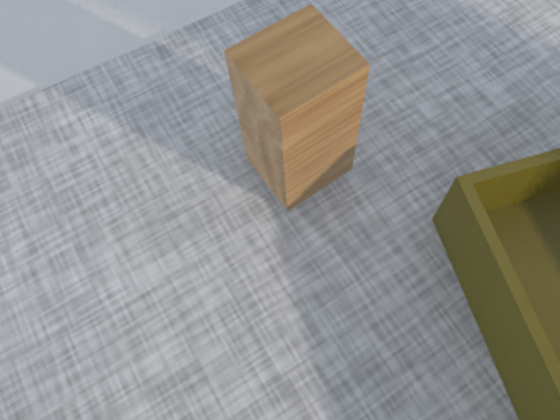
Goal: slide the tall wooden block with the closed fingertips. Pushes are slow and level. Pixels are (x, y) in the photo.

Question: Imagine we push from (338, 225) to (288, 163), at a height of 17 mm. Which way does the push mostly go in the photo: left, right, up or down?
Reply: up

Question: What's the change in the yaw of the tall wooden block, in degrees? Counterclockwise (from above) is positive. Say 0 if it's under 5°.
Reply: -32
